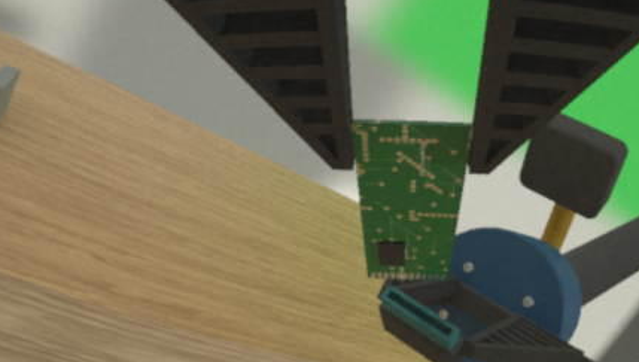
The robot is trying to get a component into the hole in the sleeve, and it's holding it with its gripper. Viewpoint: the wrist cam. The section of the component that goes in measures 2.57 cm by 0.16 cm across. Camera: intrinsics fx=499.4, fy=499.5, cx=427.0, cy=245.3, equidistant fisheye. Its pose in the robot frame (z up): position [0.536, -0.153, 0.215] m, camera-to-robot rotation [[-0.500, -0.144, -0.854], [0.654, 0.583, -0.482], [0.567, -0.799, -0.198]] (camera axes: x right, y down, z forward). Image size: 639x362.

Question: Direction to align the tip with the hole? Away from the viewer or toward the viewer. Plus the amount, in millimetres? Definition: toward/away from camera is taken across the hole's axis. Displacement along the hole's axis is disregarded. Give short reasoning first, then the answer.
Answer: Tip at [407, 277], hole at [418, 312]
Gap along the axis ≈ 14.7 mm
Pushed straight in, it lands at [411, 300]
Its miss has a component of 12.8 px away from the viewer
Scale that way ≈ 2.51 px/mm
Offset = 12.8 / 2.51 = 5.1 mm
=> 5.1 mm toward

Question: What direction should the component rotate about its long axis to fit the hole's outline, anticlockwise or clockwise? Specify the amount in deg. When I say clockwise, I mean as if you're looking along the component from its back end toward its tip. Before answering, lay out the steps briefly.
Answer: Across its tip, its midline runs from [367, 276] to [447, 278]
Matched to the hole, that would run from [377, 255] to [439, 299]
So it's rolled about 37° anticlockwise
=> 37° clockwise

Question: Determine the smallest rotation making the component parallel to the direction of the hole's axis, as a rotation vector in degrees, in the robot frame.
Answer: [4, 1, -6]

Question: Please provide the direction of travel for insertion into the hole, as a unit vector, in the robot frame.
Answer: [-0.79, 0.00, -0.61]

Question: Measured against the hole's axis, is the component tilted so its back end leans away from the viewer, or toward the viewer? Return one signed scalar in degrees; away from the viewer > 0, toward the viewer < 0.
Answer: -5

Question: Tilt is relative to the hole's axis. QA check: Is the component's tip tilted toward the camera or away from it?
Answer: The tip is tilted 5° away from the camera.

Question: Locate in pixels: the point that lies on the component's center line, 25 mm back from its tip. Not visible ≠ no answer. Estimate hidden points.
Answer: [409, 233]

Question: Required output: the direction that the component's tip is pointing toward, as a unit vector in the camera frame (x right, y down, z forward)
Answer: [-0.05, 0.54, 0.84]

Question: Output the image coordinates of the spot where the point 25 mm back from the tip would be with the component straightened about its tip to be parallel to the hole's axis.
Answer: [400, 227]
